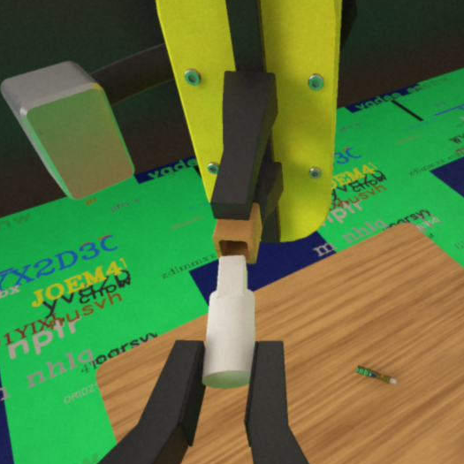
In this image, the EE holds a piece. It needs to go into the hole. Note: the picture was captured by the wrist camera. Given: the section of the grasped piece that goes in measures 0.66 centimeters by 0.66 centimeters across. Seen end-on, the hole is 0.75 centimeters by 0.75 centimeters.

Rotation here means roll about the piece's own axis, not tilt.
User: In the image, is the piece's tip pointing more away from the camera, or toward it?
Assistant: Away
